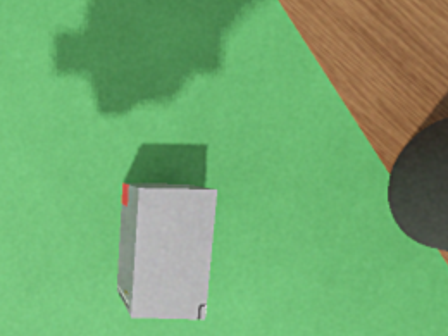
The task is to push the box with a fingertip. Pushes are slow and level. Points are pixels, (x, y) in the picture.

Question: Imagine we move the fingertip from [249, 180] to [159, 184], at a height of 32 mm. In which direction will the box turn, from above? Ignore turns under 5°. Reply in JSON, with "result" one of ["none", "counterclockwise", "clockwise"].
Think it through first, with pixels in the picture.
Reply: In the picture, it goes mostly left.
The center of mass is at [160, 246].
The push's line passes above the center of mass.
Pushing left, above the center of mass, turns it counterclockwise.
Answer: {"result": "counterclockwise"}
